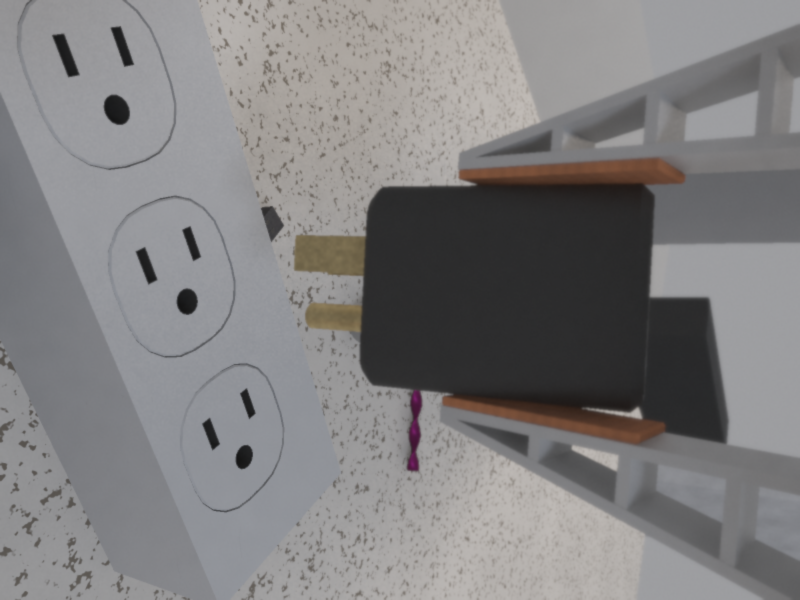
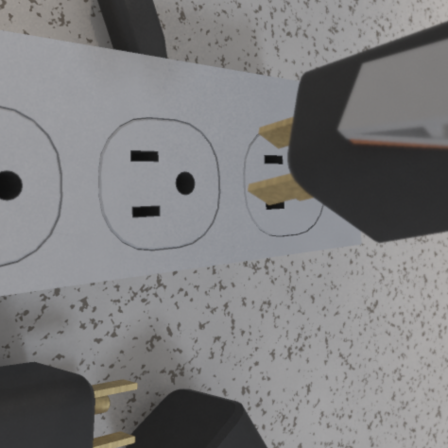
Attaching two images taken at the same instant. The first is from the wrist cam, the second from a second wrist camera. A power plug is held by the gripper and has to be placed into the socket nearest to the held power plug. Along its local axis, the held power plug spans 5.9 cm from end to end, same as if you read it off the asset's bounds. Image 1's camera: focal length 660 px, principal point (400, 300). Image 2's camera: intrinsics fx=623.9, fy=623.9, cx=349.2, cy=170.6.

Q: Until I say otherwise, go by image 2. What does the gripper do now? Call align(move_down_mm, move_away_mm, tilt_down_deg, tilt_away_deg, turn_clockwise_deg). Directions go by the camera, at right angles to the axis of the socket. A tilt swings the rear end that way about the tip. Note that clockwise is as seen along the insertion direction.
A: align(-0.6, -1.5, 8, -7, -26)
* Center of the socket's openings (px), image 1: (178, 276)
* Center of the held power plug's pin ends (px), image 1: (311, 283)
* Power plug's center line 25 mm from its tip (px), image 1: (440, 289)
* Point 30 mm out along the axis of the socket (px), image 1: (284, 275)
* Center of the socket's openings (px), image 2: (164, 183)
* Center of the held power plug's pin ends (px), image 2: (279, 177)
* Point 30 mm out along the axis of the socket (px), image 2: (251, 176)
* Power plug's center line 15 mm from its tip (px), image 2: (340, 161)
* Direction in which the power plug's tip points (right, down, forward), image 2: [-0.83, 0.20, 0.52]
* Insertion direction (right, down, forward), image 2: [-0.78, 0.06, 0.62]
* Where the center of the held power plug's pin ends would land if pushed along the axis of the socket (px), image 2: (170, 185)
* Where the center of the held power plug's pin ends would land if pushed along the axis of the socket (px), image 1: (179, 284)
